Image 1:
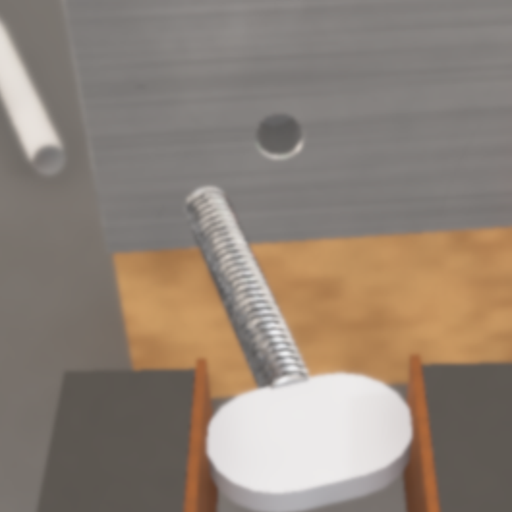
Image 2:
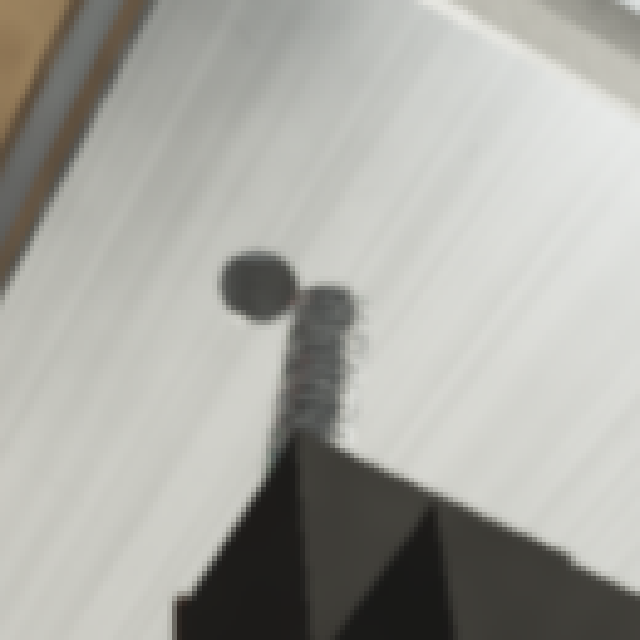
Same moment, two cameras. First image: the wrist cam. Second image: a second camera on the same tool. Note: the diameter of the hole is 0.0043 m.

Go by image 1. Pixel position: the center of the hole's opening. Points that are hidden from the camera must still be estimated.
(279,136)
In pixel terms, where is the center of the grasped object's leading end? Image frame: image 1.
(206,205)
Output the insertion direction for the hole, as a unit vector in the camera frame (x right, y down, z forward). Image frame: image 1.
[-0.10, -0.74, 0.66]
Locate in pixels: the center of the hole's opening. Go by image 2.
(257,288)
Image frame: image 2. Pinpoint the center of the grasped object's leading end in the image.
(331,311)
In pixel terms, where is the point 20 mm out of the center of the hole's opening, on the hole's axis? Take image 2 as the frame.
(249,534)
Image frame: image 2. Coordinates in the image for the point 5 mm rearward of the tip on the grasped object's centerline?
(319,389)
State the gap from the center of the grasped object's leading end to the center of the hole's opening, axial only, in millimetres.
11.1 mm
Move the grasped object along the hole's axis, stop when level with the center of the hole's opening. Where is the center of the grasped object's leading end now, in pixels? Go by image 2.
(330,182)
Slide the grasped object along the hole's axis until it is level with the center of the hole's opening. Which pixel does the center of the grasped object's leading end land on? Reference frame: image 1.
(201,138)
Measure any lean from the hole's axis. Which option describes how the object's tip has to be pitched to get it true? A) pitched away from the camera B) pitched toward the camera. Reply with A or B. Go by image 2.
A
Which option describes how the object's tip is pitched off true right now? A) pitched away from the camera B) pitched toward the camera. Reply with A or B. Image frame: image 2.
B
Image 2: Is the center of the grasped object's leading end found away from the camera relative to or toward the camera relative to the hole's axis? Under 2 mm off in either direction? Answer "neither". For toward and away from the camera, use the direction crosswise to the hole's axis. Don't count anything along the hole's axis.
Toward
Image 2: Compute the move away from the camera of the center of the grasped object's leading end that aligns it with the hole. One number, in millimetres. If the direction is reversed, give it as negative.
6.2
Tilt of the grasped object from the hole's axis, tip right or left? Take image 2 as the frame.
Right
